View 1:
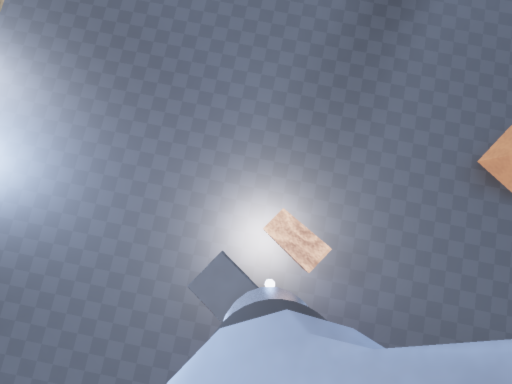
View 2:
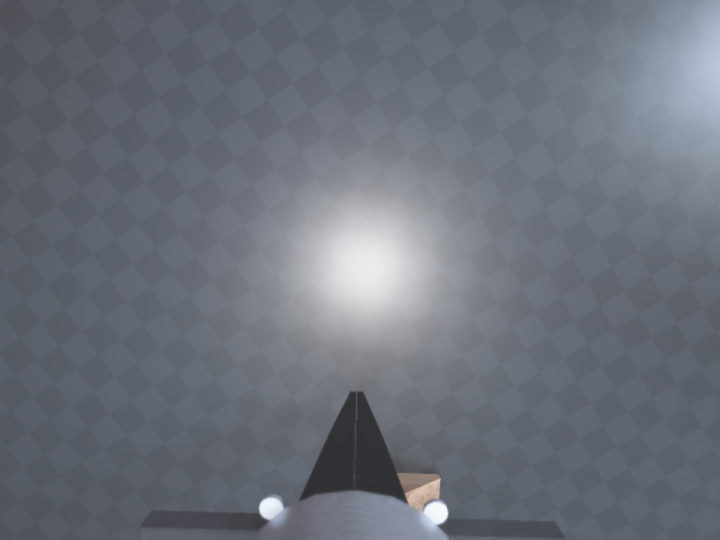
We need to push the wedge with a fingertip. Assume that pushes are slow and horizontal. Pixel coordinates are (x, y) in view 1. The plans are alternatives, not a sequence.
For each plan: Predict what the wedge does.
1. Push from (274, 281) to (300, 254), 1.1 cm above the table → It slides, and turns counterclockwise by about 15° (seen from above).
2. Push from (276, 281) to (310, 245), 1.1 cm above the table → It slides, and turns counterclockwise by about 35° (seen from above).
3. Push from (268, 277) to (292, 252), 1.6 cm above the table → It slides along with almost no turn.
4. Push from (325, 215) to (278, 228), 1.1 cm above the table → It slides, and turns counterclockwise by about 40° (seen from above).
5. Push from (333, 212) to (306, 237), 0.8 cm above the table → It slides along with almost no turn.
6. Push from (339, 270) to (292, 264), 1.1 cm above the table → It slides, and turns clockwise by about 25° (seen from above).
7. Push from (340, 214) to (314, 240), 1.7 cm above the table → It slides, and turns clockwise by about 10° (seen from above).
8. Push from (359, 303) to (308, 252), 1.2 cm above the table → It slides along with almost no turn.
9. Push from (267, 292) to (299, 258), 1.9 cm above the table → It slides, and turns counterclockwise by about 15° (seen from above).
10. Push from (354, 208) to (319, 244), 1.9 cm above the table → It slides, and turns clockwise by about 15° (seen from above).
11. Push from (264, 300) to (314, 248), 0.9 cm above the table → It slides, and turns counterclockwise by about 50° (seen from above).
